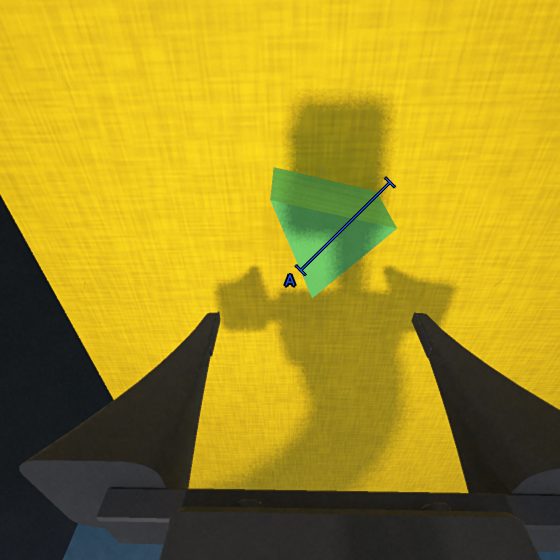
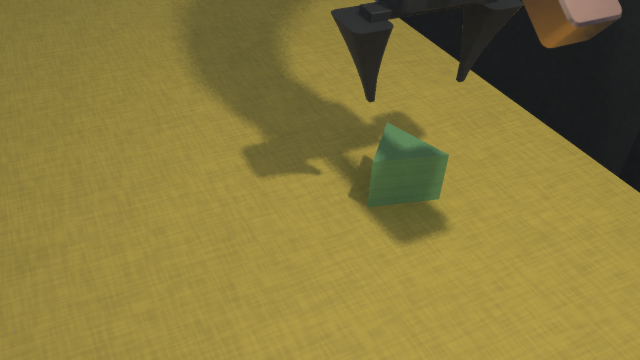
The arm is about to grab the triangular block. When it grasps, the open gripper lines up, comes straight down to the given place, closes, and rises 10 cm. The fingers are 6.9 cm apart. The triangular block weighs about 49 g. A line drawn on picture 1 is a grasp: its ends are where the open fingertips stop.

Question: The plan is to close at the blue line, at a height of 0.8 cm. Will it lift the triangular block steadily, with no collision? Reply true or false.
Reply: true
